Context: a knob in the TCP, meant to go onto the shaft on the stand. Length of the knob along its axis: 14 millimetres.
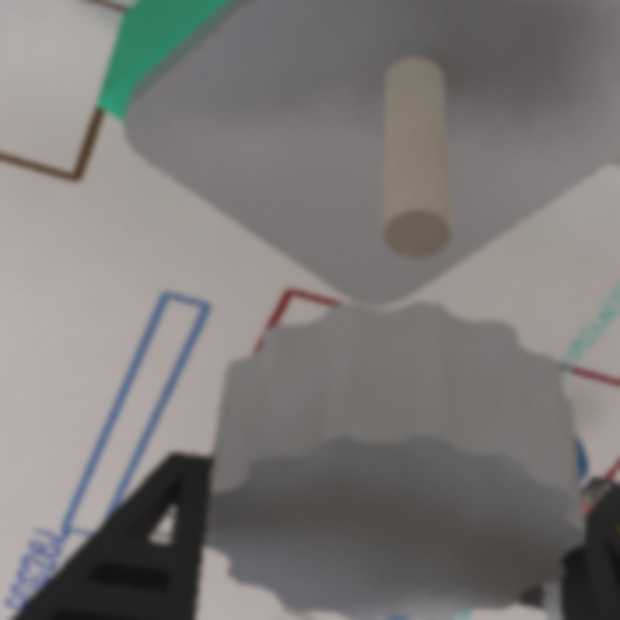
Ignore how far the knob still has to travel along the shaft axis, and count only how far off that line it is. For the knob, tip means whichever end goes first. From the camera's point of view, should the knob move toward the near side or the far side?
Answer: Toward the far side.

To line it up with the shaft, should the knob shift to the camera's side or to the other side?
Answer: the other side

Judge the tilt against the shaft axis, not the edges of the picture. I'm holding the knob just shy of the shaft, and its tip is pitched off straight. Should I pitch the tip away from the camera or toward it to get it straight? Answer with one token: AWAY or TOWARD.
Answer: AWAY

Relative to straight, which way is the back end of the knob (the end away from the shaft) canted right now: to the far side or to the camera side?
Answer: Far side

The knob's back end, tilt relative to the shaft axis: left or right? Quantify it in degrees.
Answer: left, 1°

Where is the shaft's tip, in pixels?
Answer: (417, 234)

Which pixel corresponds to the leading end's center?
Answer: (395, 409)

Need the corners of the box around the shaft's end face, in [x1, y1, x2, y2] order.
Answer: [384, 210, 451, 258]

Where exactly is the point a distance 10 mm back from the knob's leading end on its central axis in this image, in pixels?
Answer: (393, 501)

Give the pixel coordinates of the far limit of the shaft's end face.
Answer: (417, 258)

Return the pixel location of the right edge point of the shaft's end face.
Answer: (451, 234)

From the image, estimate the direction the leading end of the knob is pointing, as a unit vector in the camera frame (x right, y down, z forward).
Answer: [0.02, -0.68, 0.73]

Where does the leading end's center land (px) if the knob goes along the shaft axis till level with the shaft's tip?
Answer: (394, 224)

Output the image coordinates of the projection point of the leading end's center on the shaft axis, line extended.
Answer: (421, 419)
